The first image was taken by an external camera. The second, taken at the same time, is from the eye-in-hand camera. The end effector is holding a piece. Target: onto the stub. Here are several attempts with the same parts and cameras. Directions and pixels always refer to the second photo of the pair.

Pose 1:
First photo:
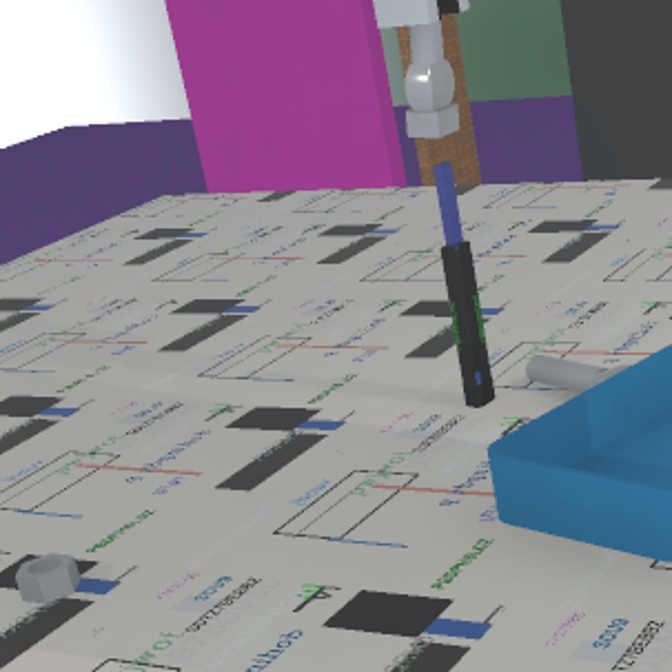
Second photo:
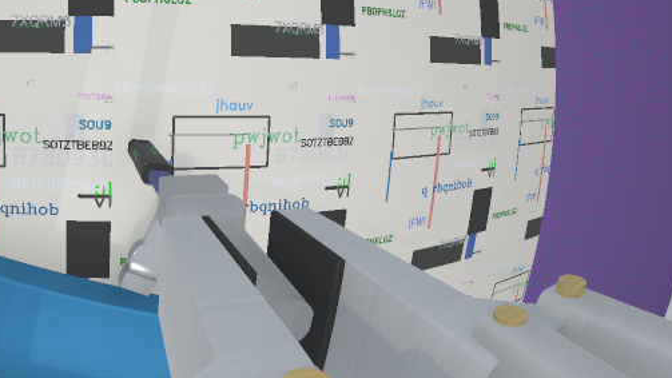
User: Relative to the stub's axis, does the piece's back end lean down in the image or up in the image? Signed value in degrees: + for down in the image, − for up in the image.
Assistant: 4.4
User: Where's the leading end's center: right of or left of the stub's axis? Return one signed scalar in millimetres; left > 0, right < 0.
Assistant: -2.5
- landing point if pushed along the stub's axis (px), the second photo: [180, 188]

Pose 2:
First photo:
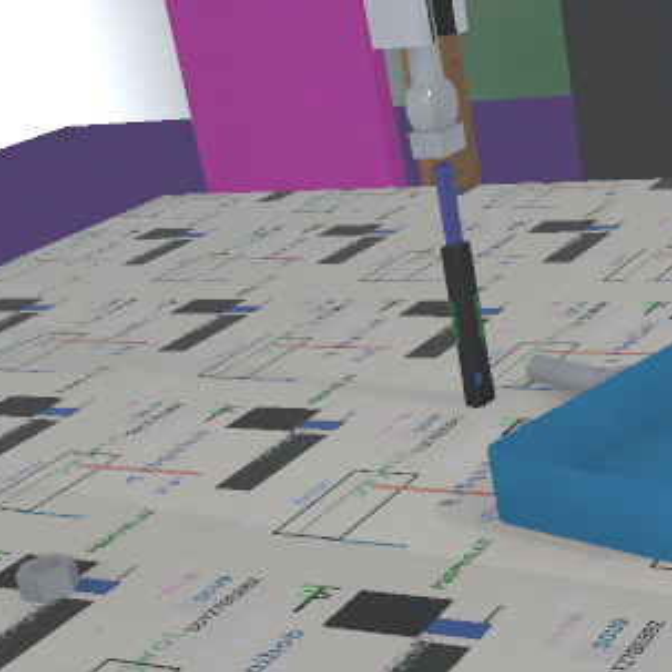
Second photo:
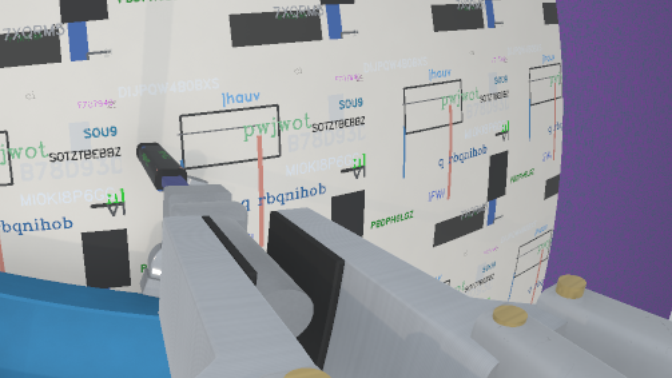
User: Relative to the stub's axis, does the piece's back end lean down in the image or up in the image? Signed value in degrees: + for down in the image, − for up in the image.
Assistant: 0.0
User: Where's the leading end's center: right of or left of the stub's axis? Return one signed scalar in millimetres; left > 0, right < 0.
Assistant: 0.0
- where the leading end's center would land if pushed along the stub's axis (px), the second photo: [189, 203]

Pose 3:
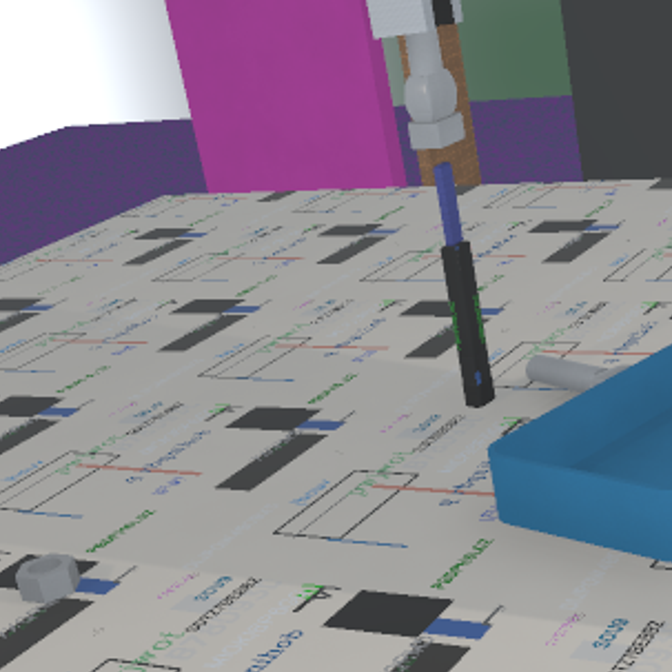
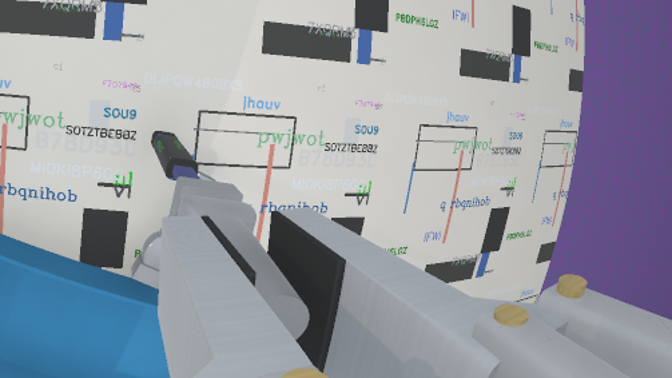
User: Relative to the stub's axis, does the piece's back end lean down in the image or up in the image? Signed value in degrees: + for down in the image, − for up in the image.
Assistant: 0.1
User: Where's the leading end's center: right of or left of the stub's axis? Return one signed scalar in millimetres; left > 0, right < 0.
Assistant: 0.0
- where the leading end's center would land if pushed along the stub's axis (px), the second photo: [196, 195]

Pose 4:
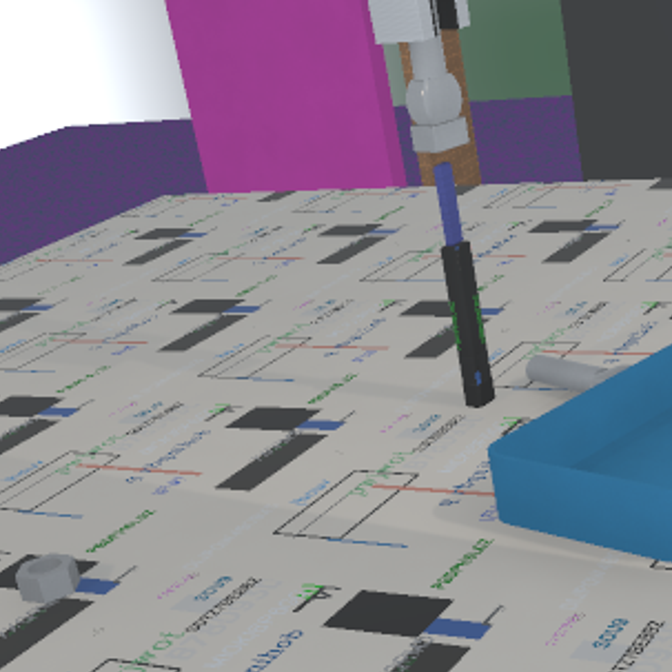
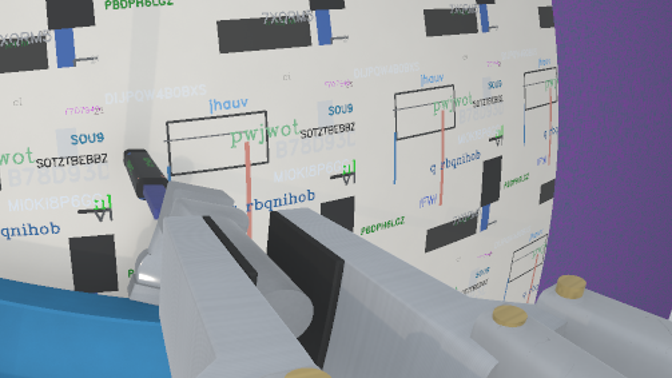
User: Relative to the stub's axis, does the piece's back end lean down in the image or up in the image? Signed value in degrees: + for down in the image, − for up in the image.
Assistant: 0.0
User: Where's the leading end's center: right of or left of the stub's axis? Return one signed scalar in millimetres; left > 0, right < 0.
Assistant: -6.8
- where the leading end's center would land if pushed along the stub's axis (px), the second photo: [187, 203]

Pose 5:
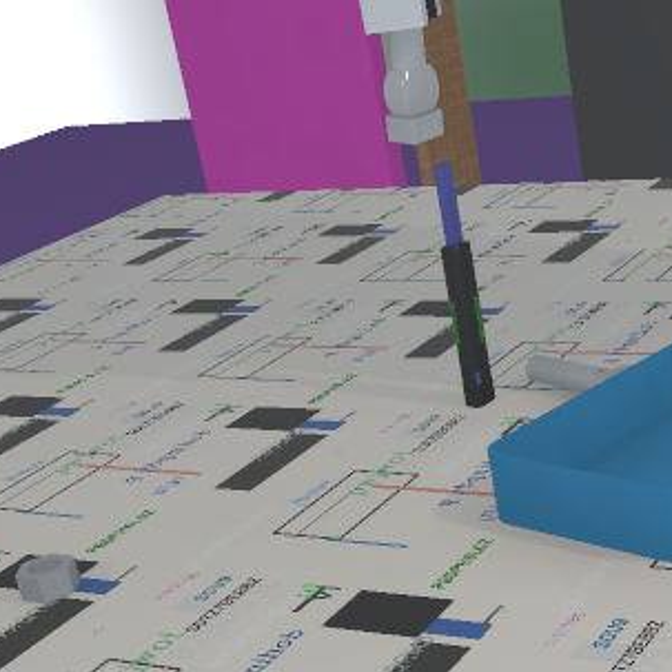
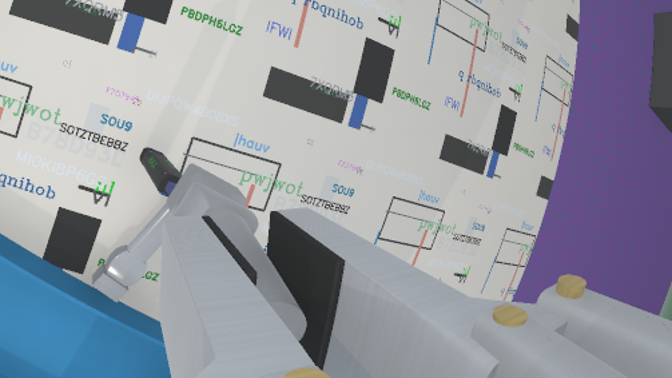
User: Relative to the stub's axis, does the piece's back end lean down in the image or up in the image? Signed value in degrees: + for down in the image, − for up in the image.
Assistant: 5.1
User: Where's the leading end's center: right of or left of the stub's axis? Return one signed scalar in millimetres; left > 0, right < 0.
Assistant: -0.4
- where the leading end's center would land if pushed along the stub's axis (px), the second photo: [194, 186]
